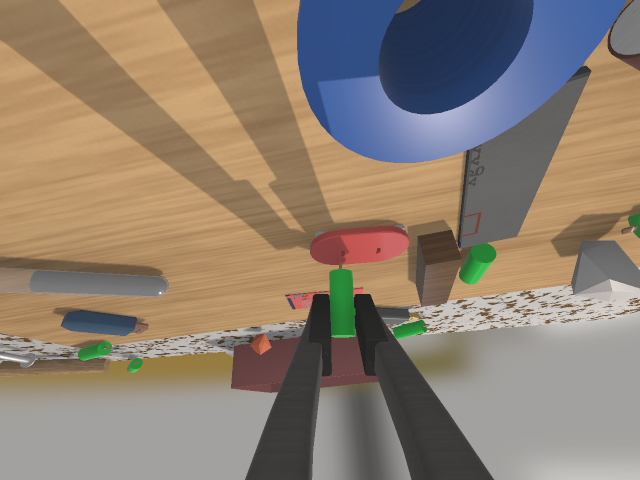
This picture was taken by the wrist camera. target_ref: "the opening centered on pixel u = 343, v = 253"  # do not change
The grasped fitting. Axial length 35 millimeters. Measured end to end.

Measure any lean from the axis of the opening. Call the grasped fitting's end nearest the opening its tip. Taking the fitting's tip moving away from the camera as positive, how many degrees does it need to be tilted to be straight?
7°
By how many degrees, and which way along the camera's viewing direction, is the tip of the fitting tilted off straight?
7° toward the camera
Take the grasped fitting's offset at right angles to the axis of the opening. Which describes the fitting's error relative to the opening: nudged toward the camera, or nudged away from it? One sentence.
It's nudged away from the camera.
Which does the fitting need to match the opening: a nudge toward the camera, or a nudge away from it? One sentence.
It needs a nudge toward the camera.
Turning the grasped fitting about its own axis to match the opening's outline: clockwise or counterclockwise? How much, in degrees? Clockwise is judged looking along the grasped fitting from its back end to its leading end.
Unclear from this view: probably between 4° clockwise and 41° counterclockwise. A closer look or another angle would help.
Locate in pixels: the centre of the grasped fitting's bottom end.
[340, 263]
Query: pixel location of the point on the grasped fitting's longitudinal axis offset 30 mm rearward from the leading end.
[342, 325]
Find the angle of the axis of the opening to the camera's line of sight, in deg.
63°
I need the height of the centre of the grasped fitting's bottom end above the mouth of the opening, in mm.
0.5 mm
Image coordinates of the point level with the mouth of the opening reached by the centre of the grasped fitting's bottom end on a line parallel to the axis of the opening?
[340, 262]
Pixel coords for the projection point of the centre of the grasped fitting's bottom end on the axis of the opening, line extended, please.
[343, 254]
